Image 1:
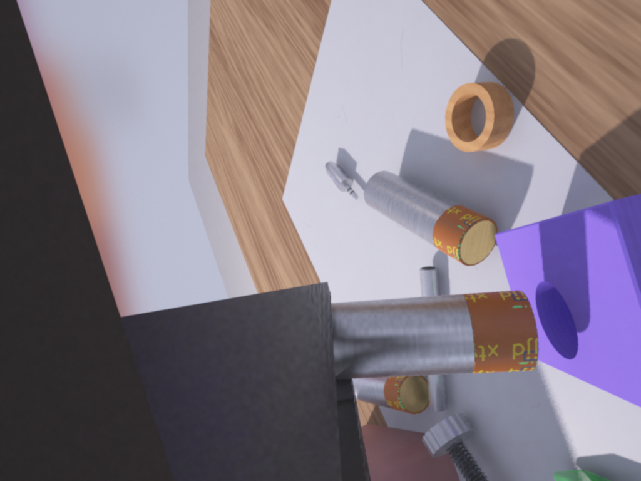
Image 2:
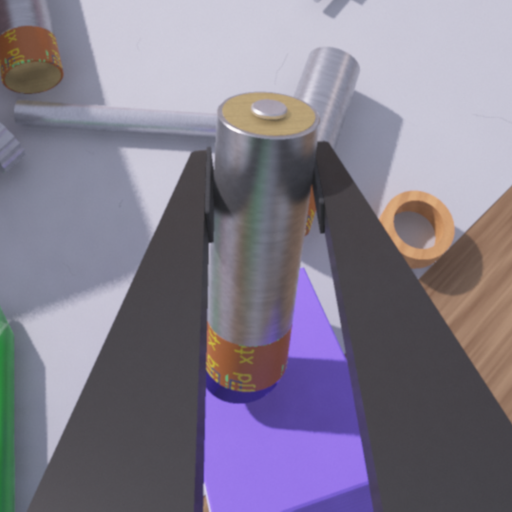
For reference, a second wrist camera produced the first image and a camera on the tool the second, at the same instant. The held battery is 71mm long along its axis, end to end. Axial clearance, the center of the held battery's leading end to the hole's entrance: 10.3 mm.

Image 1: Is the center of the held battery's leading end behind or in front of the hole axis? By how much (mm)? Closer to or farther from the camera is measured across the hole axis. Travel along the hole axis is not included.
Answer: In front, 5.5 mm
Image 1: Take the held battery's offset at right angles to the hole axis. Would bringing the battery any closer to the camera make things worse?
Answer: Yes
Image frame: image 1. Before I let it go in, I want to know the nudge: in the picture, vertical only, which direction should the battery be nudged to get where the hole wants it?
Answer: Up
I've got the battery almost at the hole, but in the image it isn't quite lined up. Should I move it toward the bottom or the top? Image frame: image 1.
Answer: top
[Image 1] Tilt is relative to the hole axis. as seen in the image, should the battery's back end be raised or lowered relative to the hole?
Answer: it should be lowered.
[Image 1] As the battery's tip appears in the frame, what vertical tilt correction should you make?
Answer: Tip tilted up
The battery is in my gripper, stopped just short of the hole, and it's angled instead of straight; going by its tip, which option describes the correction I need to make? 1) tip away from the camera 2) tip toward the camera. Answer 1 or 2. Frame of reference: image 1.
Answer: 1
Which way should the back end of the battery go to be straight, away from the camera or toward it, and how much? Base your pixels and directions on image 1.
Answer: Toward the camera, 2 degrees.
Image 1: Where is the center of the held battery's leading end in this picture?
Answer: (525, 329)
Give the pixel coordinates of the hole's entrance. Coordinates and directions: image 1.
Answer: (555, 319)
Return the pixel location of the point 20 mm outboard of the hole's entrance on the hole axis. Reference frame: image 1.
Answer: (483, 336)
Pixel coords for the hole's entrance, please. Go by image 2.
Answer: (242, 367)
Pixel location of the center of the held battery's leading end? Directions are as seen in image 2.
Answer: (246, 359)
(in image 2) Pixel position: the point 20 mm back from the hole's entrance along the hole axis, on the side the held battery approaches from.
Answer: (236, 318)
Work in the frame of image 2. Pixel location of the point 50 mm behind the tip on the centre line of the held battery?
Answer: (261, 194)
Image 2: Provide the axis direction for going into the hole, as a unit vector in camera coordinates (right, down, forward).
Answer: [0.03, 0.81, 0.59]
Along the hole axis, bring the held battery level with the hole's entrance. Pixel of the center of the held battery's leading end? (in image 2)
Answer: (249, 383)
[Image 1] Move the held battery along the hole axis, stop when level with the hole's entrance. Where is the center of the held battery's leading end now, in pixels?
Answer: (564, 320)
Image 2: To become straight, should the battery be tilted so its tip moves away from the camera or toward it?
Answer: It should be tilted so its tip moves away from the camera.
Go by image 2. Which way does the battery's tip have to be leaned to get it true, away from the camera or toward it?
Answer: Away
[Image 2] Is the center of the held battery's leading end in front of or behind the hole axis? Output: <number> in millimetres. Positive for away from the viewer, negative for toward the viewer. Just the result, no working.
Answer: -5.4
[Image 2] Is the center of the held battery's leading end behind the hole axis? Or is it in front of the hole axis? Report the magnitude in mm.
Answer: In front, 5.4 mm
